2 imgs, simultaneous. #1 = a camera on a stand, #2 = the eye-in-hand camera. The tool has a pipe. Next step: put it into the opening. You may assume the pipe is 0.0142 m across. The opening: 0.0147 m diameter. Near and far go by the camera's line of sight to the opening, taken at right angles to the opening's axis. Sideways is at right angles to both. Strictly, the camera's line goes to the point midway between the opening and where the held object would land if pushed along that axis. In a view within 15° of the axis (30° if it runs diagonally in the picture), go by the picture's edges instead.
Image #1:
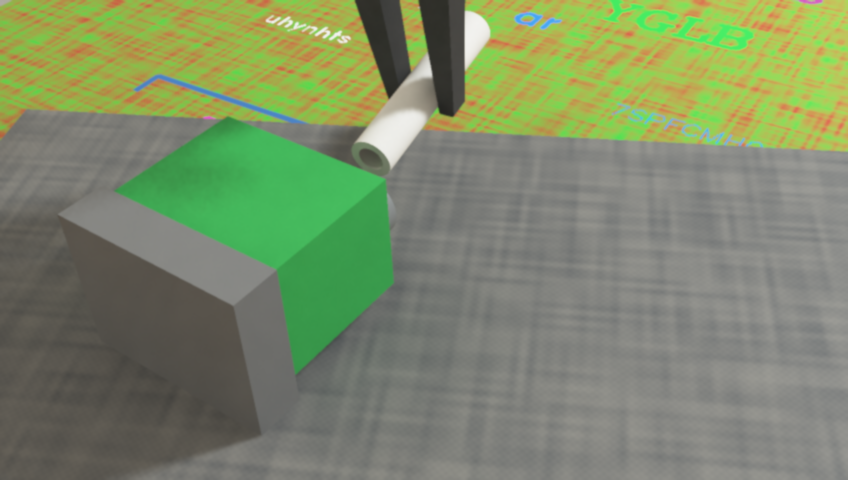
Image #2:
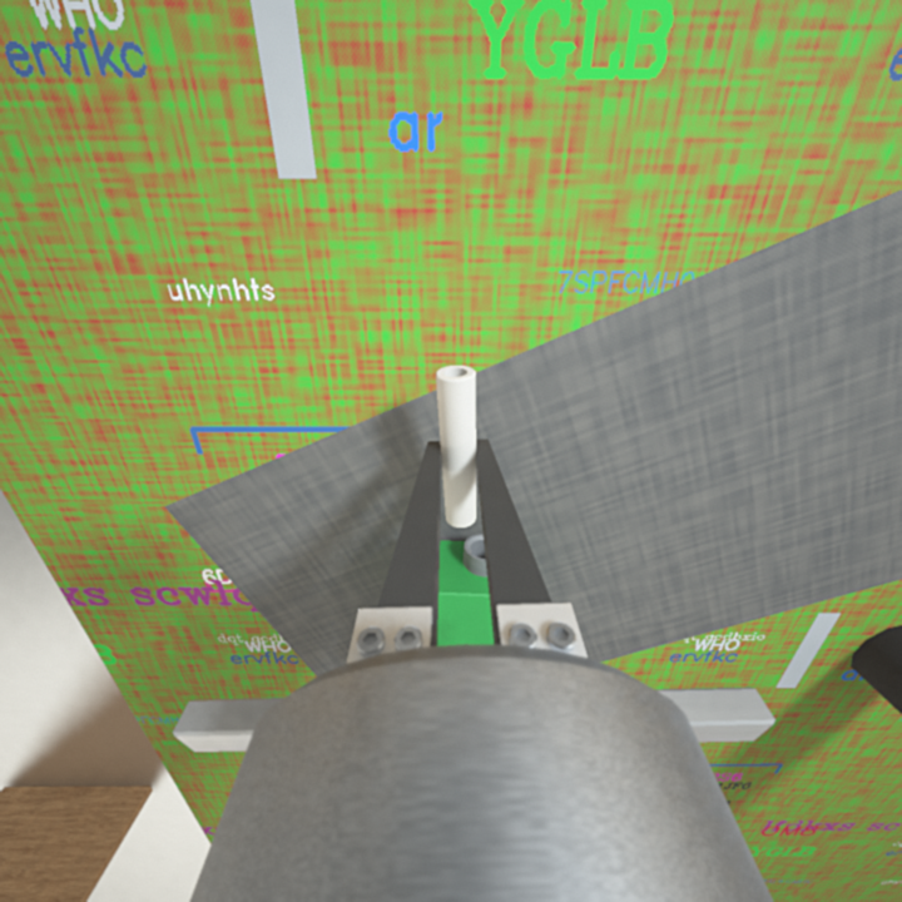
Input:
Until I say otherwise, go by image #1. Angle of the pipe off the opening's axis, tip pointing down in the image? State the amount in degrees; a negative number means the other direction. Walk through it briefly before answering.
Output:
Tip at (370, 159)
50 mm back along its center line: (444, 63)
If it were straight, that would be at (459, 88)
The difference has a component of 28.6 px up in the image
At about 2.92 px/mm, that's 28.6 / 2.92 = 9.8 mm
Its rear end leans asin(9.8 / 50) = 11° that way, so its tip points down in the image
Answer: 11

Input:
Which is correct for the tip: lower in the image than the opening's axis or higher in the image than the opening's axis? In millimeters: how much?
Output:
10.4 mm higher

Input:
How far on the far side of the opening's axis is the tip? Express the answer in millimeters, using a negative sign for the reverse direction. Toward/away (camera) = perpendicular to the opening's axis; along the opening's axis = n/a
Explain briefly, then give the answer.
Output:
Image #1: tip at (370, 159), opening at (369, 203)
Image #2: tip at (460, 516), opening at (484, 546)
Let g be the gap along the axis, d the offset away from image #1's camera, and s the offset downward in image #1
s ≈ -10.4 mm
In image #1 it looks 9.4 mm out along the axis: 0.8 g - 0.6 d - 0.01 s = 9.4
In image #2 it looks 12.0 mm out along the axis: 0.78 g + 0.38 d + 0.49 s = 12.0
Solving: g = 17.9 mm, d = 8.3 mm
Answer: 8.3
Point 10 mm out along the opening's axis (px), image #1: (389, 187)
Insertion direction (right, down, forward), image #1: [-0.58, 0.54, -0.61]
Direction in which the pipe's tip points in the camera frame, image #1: [-0.48, 0.70, -0.53]
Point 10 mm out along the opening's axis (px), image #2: (487, 530)
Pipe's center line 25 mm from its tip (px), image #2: (459, 474)
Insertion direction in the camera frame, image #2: [-0.06, 0.91, 0.40]
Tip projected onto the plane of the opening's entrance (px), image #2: (458, 546)
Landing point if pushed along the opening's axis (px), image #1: (335, 187)

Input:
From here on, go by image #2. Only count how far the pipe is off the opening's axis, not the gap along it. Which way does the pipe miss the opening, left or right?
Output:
left
